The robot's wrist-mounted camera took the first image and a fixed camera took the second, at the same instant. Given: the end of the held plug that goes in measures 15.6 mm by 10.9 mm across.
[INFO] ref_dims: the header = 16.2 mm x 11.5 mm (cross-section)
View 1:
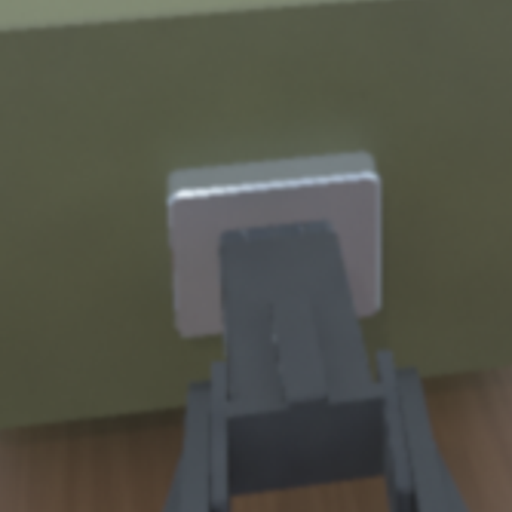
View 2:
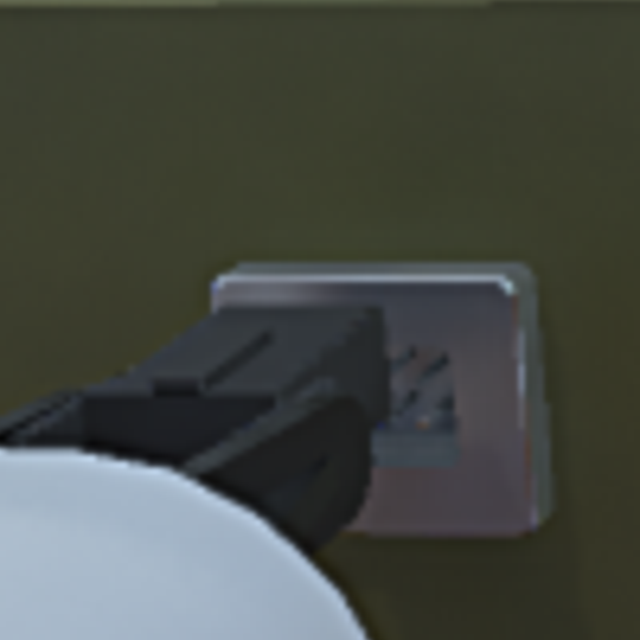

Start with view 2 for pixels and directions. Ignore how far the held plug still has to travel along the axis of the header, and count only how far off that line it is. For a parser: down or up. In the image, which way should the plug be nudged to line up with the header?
down
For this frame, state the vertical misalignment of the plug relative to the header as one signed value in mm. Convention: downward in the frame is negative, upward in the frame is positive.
+8 mm
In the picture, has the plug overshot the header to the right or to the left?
It has overshot to the left.
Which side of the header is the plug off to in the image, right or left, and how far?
Left, 1 mm
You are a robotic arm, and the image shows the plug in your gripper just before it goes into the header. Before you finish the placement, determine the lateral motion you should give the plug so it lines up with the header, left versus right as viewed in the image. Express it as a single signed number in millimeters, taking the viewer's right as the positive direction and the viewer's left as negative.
+1 mm
